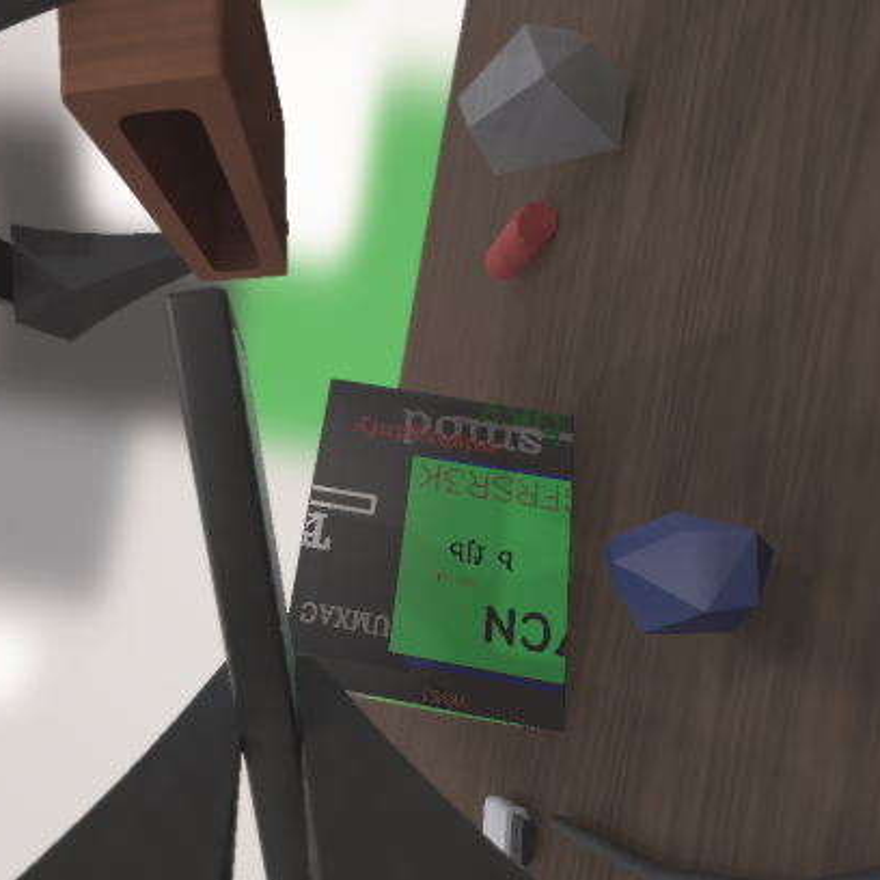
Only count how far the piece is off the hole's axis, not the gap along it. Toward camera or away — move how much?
6 mm away from the camera.
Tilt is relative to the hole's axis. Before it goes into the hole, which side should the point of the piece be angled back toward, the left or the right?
It should be angled back toward the right.
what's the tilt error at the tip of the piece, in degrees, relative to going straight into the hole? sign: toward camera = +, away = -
+4.9°
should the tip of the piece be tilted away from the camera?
yes
